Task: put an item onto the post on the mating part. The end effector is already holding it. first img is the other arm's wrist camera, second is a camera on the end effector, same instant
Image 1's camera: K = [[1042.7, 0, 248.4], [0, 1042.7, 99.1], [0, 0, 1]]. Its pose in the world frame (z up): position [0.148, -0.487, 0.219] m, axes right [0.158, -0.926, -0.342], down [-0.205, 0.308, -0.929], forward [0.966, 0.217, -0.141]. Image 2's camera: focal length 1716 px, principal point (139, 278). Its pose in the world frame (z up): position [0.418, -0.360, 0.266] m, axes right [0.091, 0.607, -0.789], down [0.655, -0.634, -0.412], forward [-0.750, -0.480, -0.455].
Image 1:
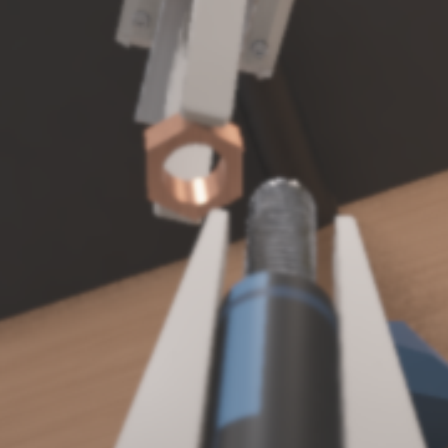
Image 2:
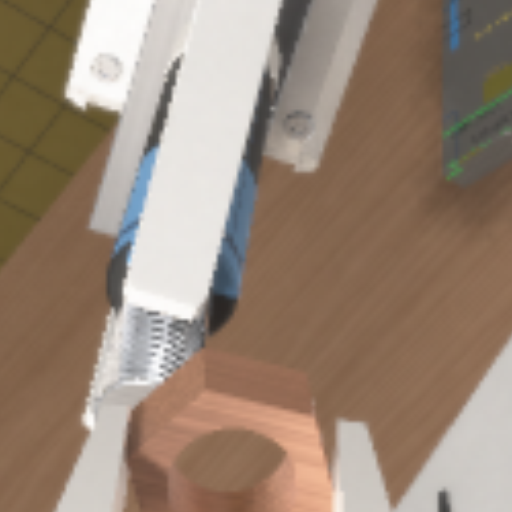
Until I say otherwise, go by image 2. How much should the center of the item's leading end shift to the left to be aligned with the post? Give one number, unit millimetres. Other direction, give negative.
8.4
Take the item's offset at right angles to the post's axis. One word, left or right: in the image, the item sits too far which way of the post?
right
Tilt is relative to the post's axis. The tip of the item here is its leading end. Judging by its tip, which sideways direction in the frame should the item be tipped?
Right
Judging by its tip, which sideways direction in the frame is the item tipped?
Left
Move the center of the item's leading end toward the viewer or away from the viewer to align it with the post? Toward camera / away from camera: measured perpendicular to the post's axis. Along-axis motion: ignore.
Away
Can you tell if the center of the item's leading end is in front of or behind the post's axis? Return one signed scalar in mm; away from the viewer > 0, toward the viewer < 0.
-14.2
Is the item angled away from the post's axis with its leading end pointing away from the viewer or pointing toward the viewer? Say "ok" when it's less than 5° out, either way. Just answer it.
Away
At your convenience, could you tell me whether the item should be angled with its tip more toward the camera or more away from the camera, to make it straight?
Toward
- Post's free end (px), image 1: (282, 207)
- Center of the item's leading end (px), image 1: (195, 174)
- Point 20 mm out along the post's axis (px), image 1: (285, 140)
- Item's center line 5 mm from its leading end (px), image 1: (193, 161)
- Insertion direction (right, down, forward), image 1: [-0.05, 0.46, -0.89]
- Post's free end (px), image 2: (140, 420)
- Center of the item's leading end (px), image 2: (227, 437)
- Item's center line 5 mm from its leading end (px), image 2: (230, 465)
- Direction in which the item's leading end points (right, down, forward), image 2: [0.00, -0.39, 0.92]
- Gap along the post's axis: 19.2 mm
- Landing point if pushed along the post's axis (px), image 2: (246, 321)
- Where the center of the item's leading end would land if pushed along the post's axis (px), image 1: (182, 239)
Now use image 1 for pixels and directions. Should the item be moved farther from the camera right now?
No
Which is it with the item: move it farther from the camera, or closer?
Move it closer to the camera, 8.1 mm.
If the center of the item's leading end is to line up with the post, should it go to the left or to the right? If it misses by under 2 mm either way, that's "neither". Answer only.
Right
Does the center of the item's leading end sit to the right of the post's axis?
No
